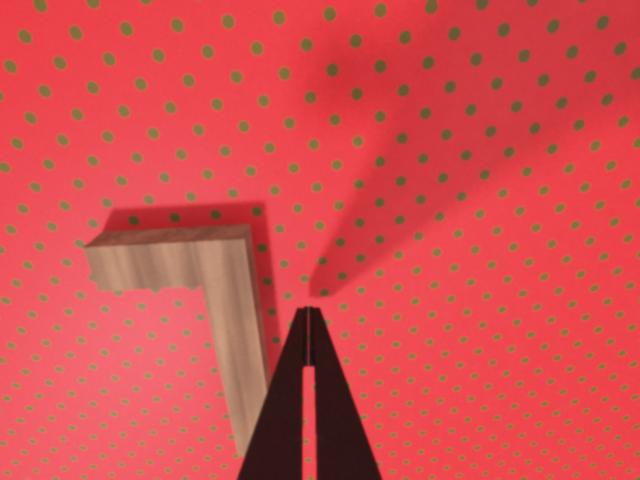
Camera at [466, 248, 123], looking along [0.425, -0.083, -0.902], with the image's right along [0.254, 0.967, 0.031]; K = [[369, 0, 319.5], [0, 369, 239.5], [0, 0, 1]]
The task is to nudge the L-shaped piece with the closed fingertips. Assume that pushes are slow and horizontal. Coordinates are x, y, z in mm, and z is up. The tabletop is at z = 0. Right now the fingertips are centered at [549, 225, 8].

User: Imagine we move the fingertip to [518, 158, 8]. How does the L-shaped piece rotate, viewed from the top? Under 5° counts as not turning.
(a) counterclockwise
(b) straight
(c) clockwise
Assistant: a
